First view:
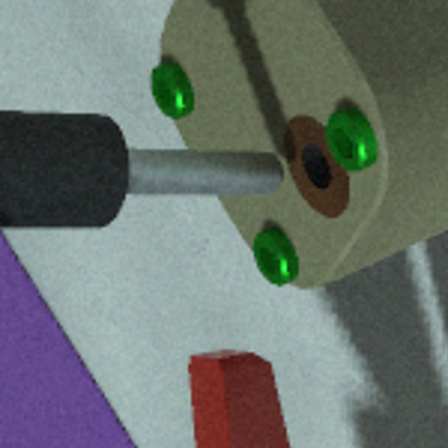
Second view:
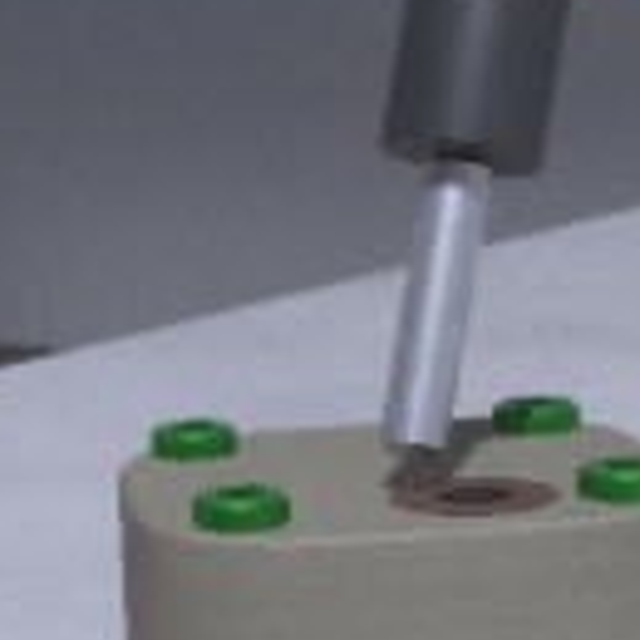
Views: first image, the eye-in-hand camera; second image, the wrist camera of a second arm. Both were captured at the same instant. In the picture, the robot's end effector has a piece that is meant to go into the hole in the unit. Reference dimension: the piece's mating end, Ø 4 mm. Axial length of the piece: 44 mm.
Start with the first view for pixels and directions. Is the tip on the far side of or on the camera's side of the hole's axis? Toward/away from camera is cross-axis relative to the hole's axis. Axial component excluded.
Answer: far side
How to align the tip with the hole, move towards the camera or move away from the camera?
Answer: towards
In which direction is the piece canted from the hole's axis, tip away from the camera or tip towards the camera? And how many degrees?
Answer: 9° away
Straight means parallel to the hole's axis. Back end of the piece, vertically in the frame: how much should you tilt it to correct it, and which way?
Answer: 19°, down
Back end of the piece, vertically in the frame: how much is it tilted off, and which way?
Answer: 19°, up
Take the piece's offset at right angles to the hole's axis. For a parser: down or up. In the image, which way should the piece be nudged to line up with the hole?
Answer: down
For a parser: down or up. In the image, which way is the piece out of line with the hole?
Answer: up
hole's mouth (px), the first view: (316, 166)
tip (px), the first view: (274, 173)
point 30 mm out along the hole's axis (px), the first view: (16, 288)
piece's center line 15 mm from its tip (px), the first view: (130, 171)
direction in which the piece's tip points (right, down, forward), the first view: [0.71, 0.03, 0.70]
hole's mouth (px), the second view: (474, 496)
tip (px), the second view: (410, 455)
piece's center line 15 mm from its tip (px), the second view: (452, 207)
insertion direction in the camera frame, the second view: [0.05, 0.98, 0.20]
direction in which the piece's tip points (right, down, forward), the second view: [-0.17, 0.98, -0.08]
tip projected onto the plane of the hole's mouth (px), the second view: (412, 493)
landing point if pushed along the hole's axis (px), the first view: (294, 165)
